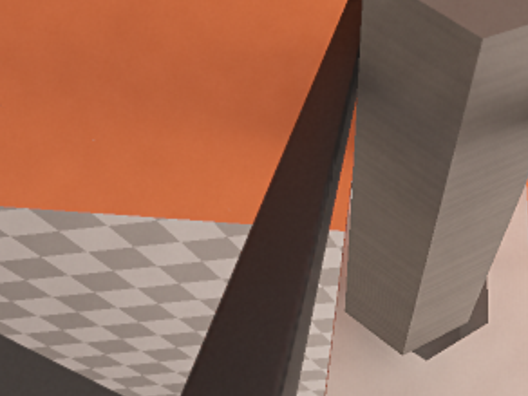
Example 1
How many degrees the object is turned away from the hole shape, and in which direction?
3.7° clockwise

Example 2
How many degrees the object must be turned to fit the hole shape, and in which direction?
3.7° counterclockwise

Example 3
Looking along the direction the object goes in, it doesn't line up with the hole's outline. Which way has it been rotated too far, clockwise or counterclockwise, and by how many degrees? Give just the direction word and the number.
clockwise 3.7

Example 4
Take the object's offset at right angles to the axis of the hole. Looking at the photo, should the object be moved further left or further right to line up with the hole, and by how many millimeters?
Further right, 5.5 mm

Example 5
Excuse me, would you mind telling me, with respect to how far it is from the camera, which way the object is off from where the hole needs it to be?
Too near the camera

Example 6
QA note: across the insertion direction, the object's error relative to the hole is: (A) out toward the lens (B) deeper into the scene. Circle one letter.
A
